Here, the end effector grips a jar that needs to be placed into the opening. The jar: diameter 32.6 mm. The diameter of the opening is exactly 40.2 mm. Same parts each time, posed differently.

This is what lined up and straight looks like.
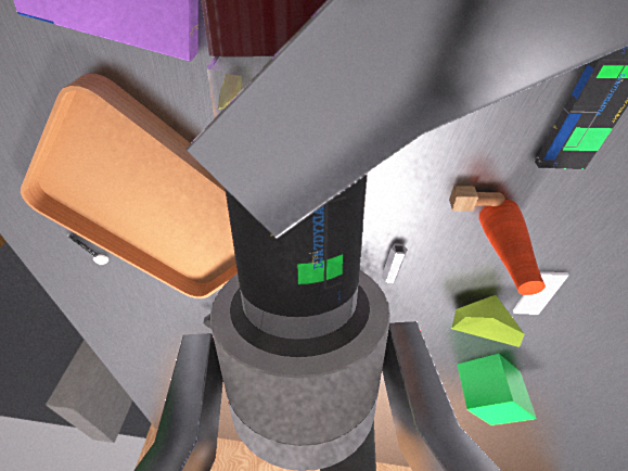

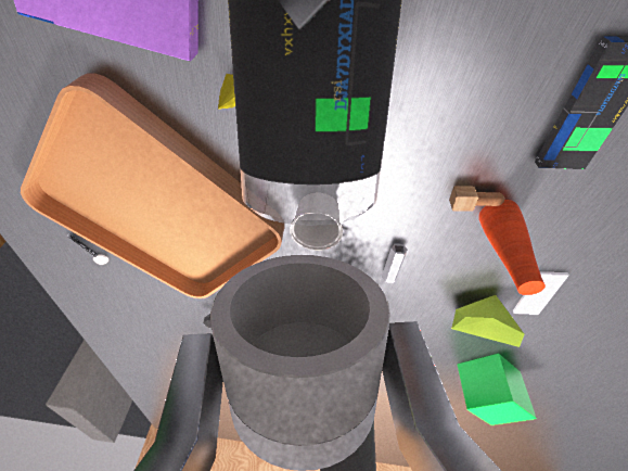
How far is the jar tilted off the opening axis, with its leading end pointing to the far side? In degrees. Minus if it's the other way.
-5
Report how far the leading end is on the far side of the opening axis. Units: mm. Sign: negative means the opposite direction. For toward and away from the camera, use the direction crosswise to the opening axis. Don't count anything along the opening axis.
2.2
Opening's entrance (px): (299, 302)

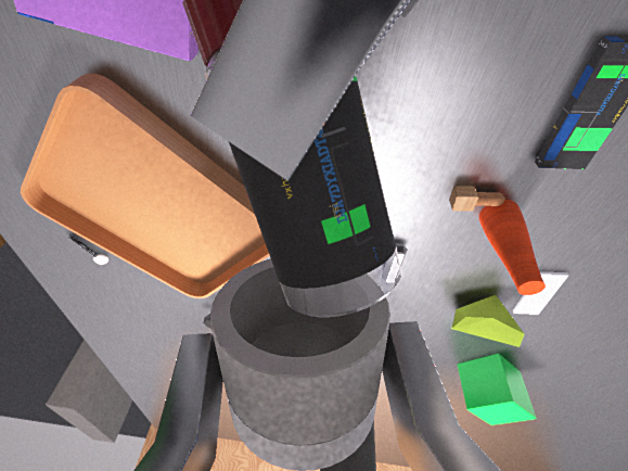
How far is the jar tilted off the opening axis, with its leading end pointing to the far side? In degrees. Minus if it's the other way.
-12
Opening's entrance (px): (299, 302)

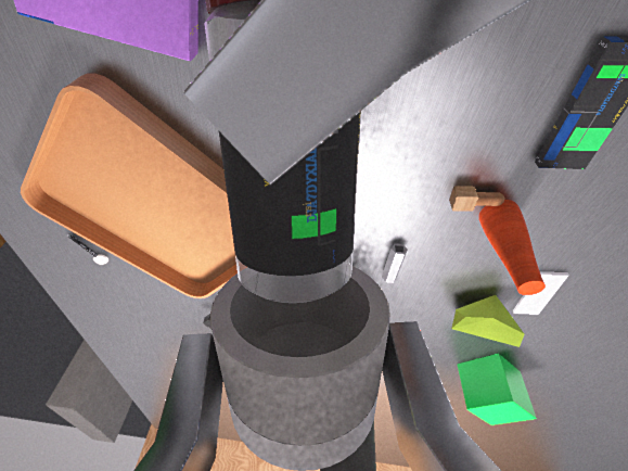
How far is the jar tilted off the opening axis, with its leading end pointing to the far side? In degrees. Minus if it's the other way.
-4
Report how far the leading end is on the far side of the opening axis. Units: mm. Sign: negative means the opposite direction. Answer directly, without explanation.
4.4
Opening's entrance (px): (299, 302)

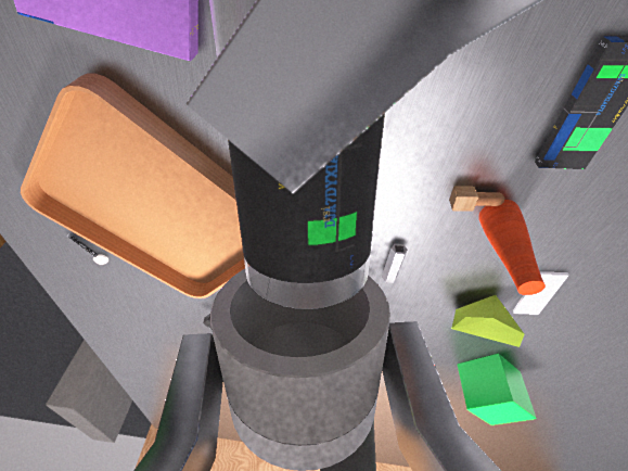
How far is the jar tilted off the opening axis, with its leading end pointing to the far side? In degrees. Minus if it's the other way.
0
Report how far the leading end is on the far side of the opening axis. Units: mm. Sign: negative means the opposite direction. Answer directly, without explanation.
-0.3
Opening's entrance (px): (299, 302)

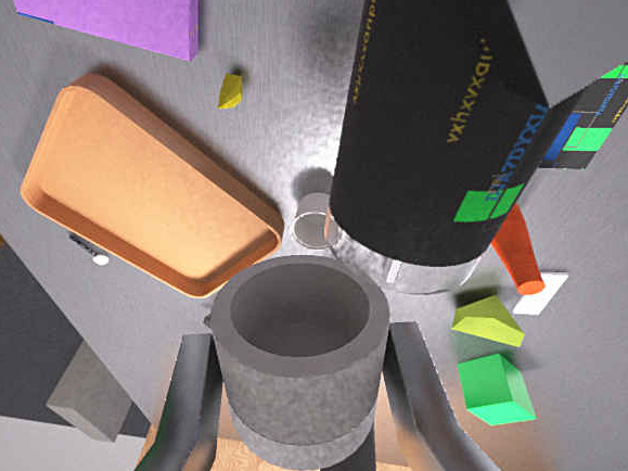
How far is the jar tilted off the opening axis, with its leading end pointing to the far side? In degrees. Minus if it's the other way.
9
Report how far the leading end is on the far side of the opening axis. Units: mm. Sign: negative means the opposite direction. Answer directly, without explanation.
-6.7
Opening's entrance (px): (299, 302)

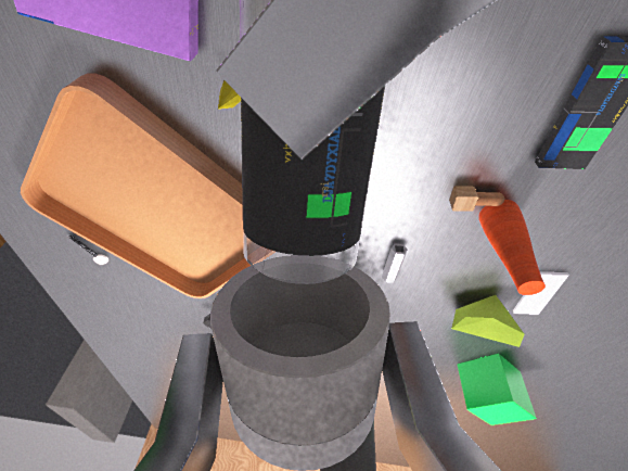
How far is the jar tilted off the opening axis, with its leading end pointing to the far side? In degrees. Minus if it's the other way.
-4
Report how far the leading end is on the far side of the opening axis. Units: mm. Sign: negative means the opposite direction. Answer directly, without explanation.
7.8
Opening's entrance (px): (299, 302)

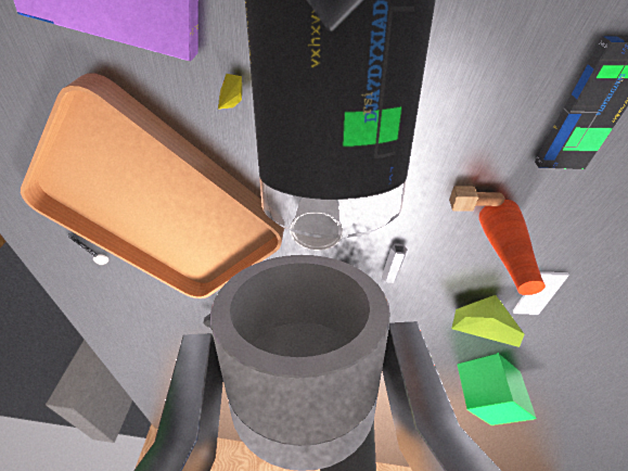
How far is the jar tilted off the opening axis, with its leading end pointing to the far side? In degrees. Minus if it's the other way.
0
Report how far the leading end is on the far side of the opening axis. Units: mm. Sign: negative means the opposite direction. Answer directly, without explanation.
-0.7
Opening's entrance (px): (299, 302)
